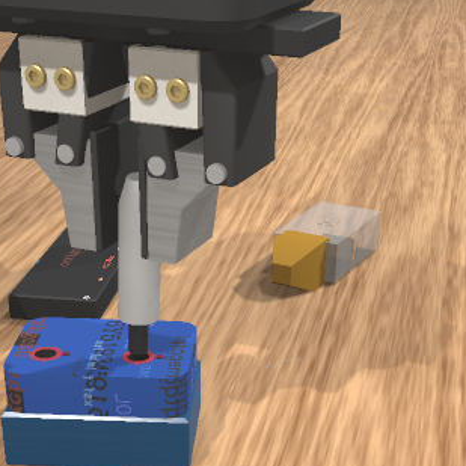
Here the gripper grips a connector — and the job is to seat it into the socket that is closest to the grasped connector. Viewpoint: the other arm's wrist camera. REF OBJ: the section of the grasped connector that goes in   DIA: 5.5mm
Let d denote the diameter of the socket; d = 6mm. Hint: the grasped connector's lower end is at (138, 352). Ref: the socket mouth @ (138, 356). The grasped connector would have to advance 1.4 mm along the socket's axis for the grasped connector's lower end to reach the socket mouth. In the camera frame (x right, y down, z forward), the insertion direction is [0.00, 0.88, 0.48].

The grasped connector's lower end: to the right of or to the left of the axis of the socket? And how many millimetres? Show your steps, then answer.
Bottom at (138, 352), socket at (138, 356)
Gap along the axis ≈ 1.4 mm
Pushed straight in, it lands at (138, 357)
Its miss has a component of 0.3 px to the left
Scale that way ≈ 3.67 px/mm
Offset = 0.3 / 3.67 = 0.1 mm
=> 0.1 mm left

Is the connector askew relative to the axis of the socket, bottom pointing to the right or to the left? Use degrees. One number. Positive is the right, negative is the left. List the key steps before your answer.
Bottom at (138, 352)
30 mm back along its center line: (139, 249)
If it were straight, that would be at (134, 248)
The difference has a component of 5.6 px to the right
At about 3.87 px/mm, that's 5.6 / 3.87 = 1.4 mm
Its upper end leans asin(1.4 / 30) = 3° that way, so its bottom points to the left
=> -3
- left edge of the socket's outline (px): (127, 357)
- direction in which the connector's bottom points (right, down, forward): [-0.05, 0.86, 0.50]
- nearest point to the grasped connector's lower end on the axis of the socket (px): (138, 352)
